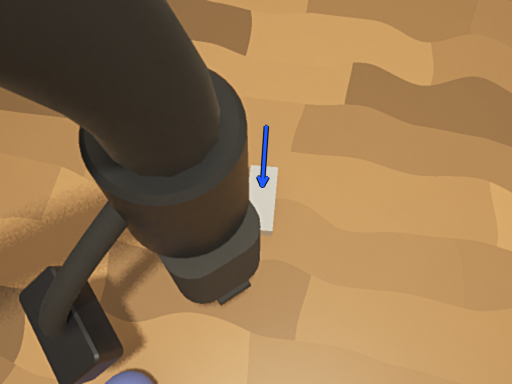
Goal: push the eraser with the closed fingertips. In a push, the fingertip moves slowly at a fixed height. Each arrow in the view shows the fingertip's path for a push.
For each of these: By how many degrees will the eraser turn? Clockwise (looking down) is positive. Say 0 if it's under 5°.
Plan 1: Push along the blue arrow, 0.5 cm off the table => 0
